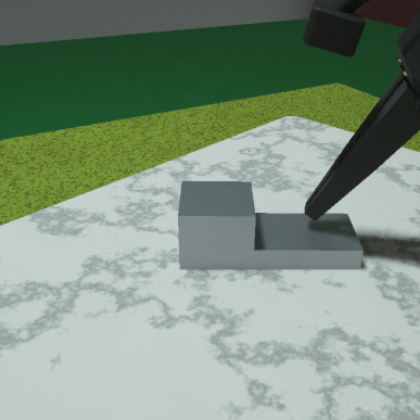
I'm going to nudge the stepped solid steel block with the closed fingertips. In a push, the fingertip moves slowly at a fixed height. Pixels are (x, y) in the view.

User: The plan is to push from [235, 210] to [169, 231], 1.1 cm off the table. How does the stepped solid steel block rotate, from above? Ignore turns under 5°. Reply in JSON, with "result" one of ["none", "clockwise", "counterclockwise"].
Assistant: {"result": "counterclockwise"}
